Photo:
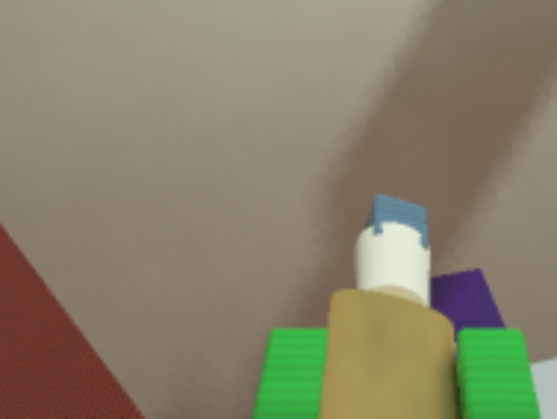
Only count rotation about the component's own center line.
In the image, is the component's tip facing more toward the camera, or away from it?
Away
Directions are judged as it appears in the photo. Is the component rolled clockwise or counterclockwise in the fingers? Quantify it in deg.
18° clockwise
